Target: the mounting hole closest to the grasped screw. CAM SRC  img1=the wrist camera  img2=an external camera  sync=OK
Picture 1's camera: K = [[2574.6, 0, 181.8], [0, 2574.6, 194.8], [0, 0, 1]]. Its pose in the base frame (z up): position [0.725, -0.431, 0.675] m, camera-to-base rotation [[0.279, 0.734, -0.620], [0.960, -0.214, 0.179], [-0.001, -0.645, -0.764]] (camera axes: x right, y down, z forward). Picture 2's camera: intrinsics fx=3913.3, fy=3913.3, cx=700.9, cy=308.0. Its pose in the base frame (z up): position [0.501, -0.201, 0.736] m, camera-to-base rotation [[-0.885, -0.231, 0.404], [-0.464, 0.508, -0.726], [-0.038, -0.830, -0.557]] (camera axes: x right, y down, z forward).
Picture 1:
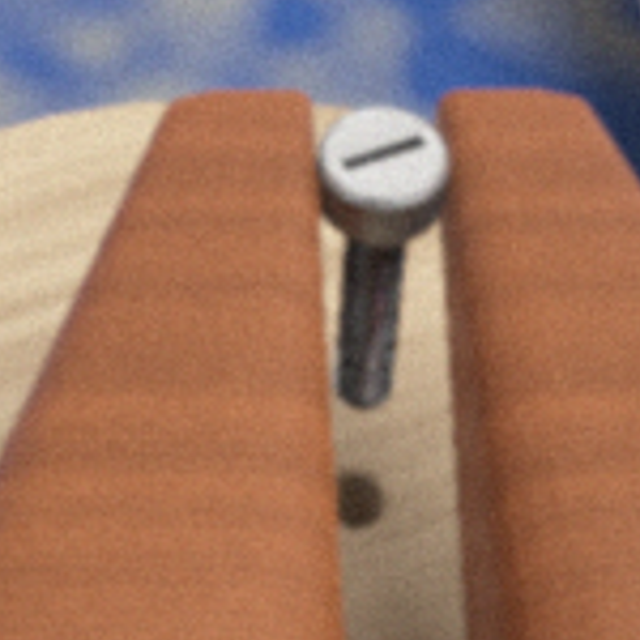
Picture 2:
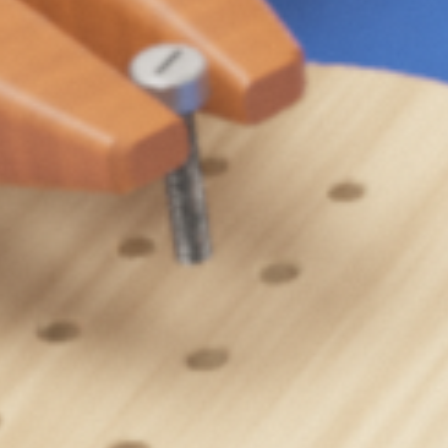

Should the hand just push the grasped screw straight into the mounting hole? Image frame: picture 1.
Yes. It's lined up and straight, so push it straight in.
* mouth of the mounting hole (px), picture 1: [353, 497]
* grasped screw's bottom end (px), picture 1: [362, 387]
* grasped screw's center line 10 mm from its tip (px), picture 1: [374, 256]
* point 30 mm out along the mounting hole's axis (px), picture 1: [389, 98]
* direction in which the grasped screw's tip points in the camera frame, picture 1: [0.00, 0.64, 0.77]
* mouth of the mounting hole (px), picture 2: [206, 356]
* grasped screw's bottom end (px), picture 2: [194, 257]
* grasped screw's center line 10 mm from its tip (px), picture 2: [179, 145]
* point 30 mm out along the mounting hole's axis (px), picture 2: [161, 20]
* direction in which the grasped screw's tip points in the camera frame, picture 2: [0.04, 0.83, 0.55]
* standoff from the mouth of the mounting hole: 9 mm
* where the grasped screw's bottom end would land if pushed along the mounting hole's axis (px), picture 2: [207, 357]
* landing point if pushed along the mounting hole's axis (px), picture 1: [353, 495]
